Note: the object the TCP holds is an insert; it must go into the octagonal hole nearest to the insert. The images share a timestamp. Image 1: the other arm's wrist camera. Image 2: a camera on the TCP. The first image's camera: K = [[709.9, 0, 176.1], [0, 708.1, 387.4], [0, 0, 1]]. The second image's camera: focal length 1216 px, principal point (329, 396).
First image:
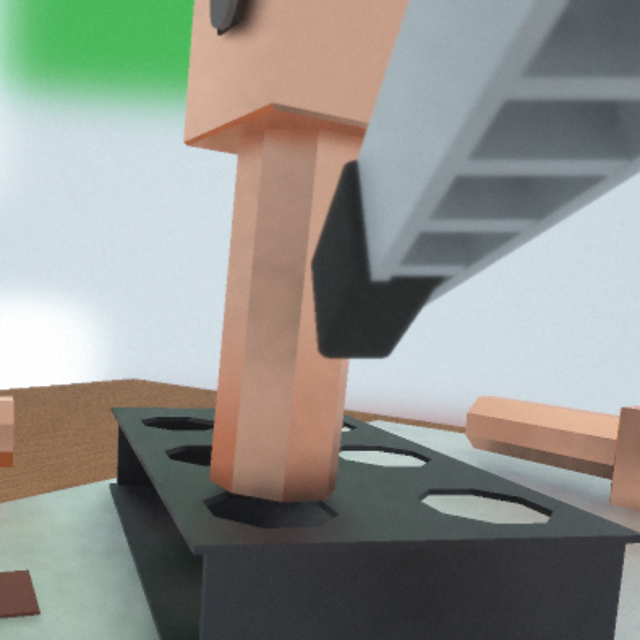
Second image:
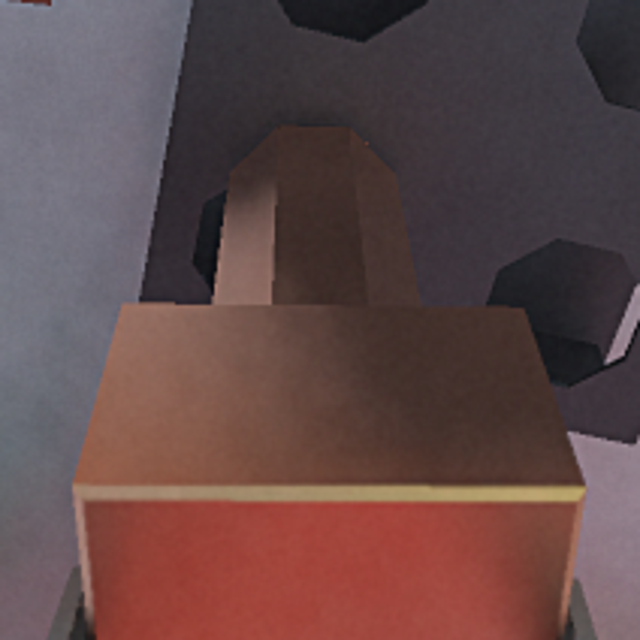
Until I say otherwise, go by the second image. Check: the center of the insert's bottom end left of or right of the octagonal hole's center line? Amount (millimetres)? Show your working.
Leading end at (312, 205), octagonal hole at (276, 251)
Gap along the axis ≈ 2.8 mm
Pushed straight in, it lands at (312, 200)
Its miss has a component of 31.0 px right
Scale that way ≈ 4.86 px/mm
Offset = 31.0 / 4.86 = 6.4 mm
Answer: right, 6.4 mm

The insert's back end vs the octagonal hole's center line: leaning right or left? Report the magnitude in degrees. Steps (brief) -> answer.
Leading end at (312, 205)
50 mm back along its center line: (315, 320)
If it were straight, that would be at (304, 317)
The difference has a component of 11.3 px right
At about 6.02 px/mm, that's 11.3 / 6.02 = 1.9 mm
Its back end leans asin(1.9 / 50) = 2° that way, so its leading end points left
Answer: right, 2 deg

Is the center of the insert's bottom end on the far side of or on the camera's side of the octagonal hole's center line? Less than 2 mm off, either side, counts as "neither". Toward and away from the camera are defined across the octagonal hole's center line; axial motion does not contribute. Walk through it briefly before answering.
The second image: leading end at (312, 205), octagonal hole at (276, 251)
The first image: leading end at (272, 484), octagonal hole at (269, 507)
Let g be the gap along the axis, d the offset away from the second image's camera, and s the offset to the right in the second image
s ≈ 6.4 mm
In the second image it looks -10.0 mm out along the axis: 0.4 g + 0.91 d - 0.03 s = -10.0
In the first image it looks 6.5 mm out along the axis: 0.96 g - 0.25 d + 0.12 s = 6.5
Solving: g = 2.8 mm, d = -12.0 mm
Answer: camera's side

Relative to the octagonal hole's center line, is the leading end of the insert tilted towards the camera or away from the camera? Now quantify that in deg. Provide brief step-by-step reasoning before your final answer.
Leading end at (312, 205)
50 mm back along its center line: (315, 320)
If it were straight, that would be at (304, 317)
The difference has a component of 1.7 px away from the camera
At about 5.38 px/mm, that's 1.7 / 5.38 = 0.3 mm
Its back end leans asin(0.3 / 50) = 0° that way
Answer: 0 deg

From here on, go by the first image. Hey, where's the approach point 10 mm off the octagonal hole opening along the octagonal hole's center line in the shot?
(271, 470)

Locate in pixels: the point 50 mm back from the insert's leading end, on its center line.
(289, 307)

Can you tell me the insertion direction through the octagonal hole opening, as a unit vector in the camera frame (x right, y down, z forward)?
[-0.04, 0.99, 0.12]

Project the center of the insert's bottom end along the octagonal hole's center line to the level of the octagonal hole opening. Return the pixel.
(271, 494)

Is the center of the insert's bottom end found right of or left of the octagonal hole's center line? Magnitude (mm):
right, 0.4 mm
